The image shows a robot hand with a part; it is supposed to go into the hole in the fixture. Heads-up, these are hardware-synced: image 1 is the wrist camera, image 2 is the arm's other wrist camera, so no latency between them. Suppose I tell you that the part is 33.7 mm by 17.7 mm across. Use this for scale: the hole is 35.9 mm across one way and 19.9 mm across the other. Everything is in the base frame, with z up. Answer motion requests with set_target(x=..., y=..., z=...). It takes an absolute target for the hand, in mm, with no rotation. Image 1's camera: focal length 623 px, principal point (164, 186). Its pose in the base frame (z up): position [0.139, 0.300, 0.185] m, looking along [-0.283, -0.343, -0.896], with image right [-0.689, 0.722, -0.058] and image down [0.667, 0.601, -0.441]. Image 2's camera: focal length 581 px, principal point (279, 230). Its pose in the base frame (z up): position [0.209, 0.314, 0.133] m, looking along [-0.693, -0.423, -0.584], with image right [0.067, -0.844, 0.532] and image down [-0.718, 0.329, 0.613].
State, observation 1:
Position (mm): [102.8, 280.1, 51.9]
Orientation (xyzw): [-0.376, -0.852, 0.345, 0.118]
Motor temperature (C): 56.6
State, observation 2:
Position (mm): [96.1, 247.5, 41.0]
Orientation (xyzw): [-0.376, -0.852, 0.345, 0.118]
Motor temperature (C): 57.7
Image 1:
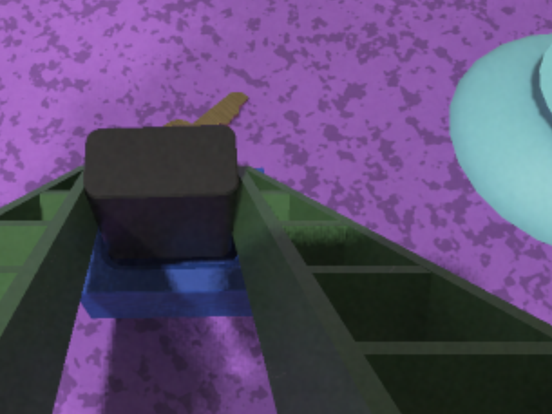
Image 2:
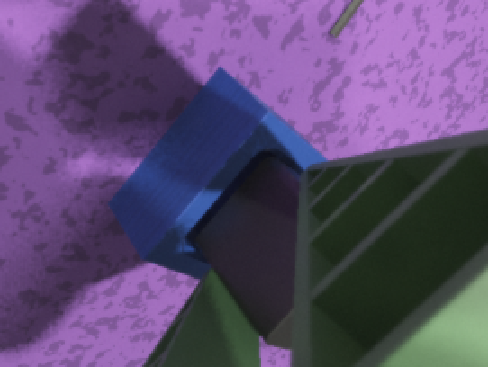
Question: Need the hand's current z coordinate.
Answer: 41.0
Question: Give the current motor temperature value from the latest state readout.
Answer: 57.7 C
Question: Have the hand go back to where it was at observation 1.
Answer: set_target(x=102.8, y=280.1, z=51.9)
